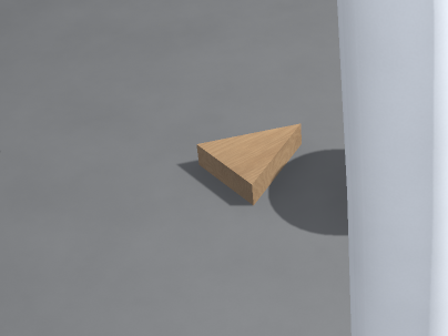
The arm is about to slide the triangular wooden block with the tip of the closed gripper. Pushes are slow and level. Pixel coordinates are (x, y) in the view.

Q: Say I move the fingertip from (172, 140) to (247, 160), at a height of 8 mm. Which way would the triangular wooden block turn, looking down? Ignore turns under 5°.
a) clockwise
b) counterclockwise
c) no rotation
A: b
